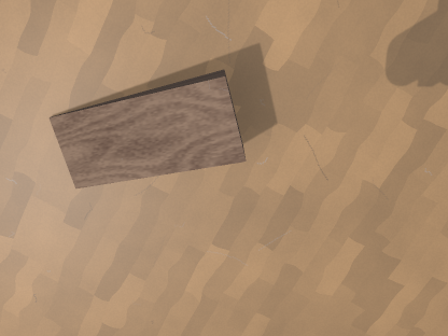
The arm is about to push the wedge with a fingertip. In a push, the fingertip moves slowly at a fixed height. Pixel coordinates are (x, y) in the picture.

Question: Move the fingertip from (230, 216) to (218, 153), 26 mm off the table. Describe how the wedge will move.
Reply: It slides, and turns counterclockwise by about 15° (seen from above).
